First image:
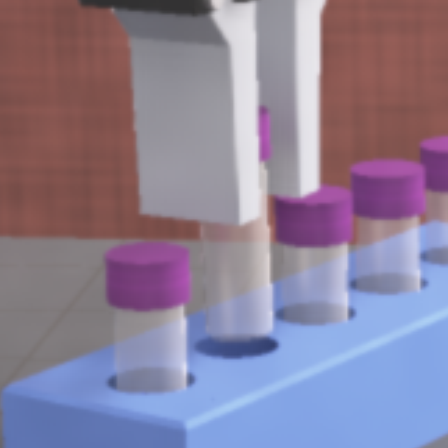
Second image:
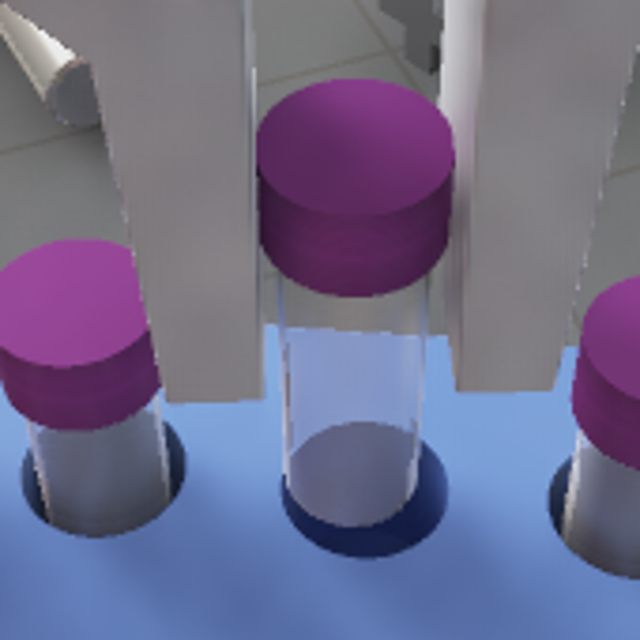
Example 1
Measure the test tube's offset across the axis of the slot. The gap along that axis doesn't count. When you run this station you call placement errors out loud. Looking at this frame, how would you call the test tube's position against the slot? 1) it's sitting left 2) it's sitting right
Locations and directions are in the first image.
2
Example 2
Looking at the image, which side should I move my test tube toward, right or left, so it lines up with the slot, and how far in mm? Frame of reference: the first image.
Left, 1 mm
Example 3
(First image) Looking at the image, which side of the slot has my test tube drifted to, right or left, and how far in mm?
Right, 1 mm
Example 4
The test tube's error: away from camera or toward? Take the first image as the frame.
Away from the camera.
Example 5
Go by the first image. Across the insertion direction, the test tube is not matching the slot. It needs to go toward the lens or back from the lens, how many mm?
Toward the lens, 1 mm.
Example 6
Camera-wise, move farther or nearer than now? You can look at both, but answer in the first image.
Nearer
